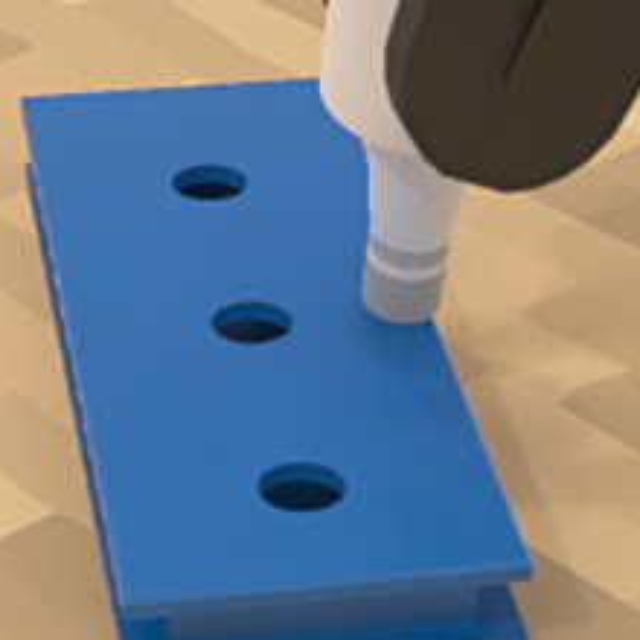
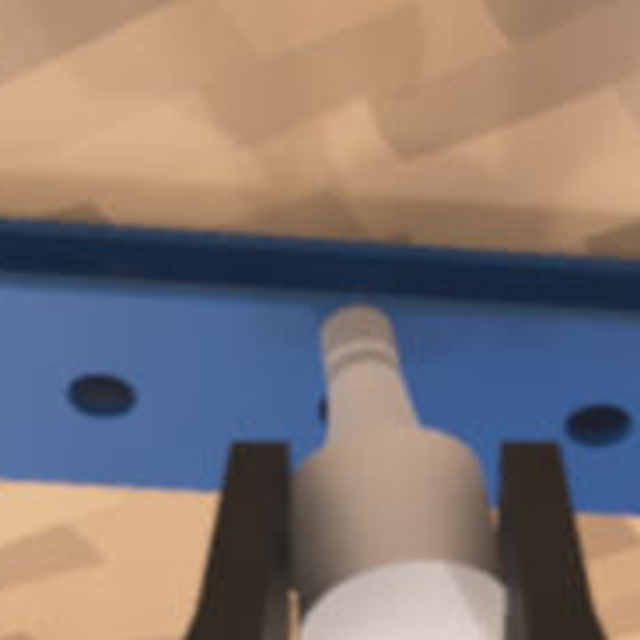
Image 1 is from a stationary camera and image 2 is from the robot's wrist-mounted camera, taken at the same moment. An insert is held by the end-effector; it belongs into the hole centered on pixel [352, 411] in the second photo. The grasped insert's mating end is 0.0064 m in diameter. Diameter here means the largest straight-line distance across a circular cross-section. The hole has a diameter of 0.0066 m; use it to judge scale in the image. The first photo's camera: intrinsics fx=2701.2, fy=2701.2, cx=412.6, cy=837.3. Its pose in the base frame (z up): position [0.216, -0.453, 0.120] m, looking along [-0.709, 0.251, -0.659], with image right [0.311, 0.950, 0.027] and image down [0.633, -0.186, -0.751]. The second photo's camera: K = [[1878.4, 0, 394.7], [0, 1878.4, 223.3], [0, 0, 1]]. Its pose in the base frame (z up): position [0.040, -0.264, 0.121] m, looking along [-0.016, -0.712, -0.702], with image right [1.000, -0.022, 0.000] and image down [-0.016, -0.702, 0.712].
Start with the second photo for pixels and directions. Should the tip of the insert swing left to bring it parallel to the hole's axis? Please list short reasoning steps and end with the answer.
Tip at (355, 330)
30 mm back along its center line: (402, 601)
If it were straight, that would be at (350, 616)
The difference has a component of 52.2 px right
At about 12.7 px/mm, that's 52.2 / 12.7 = 4.1 mm
Its rear end leans asin(4.1 / 30) = 8° that way, so its tip points left
Final answer: No
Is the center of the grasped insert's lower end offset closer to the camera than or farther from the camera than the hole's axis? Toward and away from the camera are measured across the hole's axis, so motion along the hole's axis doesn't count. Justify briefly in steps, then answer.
The second photo: tip at (355, 330), hole at (352, 411)
The first photo: tip at (400, 300), hole at (252, 322)
Let g be the gap along the axis, d the offset away from the second photo's camera, and s the offset to the right in the second photo
s ≈ 0.2 mm
In the second photo it looks -7.2 mm out along the axis: 0.78 g + 0.63 d = -7.2
In the first photo it looks 12.0 mm across the axis (right is positive): -0.98 d + 0.21 s = 12.0
Solving: g = 0.6 mm, d = -12.2 mm
Final answer: Closer
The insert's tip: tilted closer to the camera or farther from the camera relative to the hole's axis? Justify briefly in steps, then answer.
If it were straight, the insert would be seen about 49° from end-on
It's seen about 46° from end-on
Its rear end leans 49 - 46 = 3° closer to the camera, so its tip points farther from the camera
Final answer: Farther
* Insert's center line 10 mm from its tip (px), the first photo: (415, 196)
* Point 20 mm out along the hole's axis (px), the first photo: (248, 88)
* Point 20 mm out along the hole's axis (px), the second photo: (348, 590)
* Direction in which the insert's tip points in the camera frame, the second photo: [-0.14, -0.67, 0.73]
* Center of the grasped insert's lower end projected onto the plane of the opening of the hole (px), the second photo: (355, 325)
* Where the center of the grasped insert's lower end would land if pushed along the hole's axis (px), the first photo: (400, 306)
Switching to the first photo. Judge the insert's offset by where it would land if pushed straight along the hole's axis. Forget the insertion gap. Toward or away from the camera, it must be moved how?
Toward the camera
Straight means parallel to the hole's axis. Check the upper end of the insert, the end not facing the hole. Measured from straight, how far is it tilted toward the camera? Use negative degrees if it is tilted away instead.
7°
